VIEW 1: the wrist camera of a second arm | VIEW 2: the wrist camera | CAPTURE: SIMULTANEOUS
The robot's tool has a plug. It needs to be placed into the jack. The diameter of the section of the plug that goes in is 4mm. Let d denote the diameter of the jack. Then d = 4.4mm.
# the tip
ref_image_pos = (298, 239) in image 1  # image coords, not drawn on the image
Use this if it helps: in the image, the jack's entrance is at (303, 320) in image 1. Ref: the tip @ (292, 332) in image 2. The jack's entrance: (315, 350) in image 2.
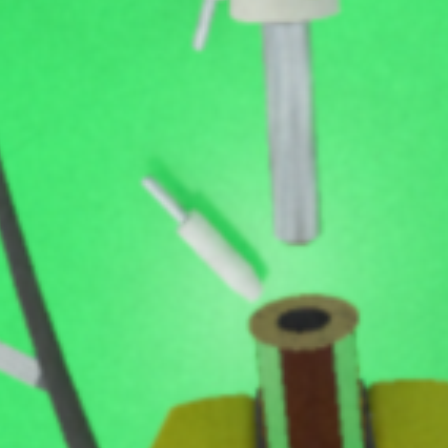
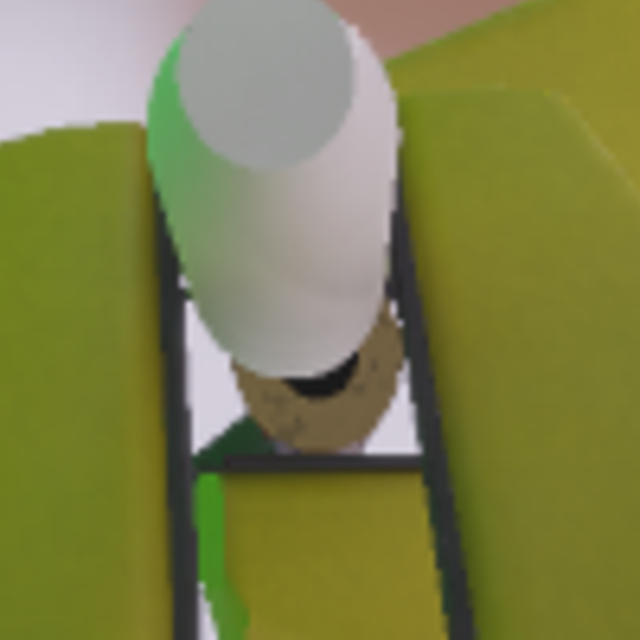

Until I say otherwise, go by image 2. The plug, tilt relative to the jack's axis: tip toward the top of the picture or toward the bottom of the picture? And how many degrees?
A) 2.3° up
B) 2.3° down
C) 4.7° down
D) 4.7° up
B
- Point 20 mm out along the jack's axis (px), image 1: (278, 67)
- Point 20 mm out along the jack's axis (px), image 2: (316, 299)
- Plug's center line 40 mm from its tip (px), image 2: (273, 141)
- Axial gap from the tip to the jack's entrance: 6.0 mm
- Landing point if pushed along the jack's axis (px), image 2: (293, 346)
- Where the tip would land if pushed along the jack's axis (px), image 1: (305, 313)
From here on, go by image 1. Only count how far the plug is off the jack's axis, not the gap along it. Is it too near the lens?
No
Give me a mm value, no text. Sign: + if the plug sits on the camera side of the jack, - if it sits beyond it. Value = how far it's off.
-1.1
